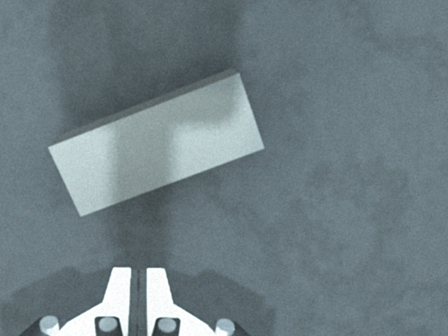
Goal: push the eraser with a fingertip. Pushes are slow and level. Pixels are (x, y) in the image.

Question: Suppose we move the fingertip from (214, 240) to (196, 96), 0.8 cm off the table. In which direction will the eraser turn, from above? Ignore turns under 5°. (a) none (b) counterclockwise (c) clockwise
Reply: b
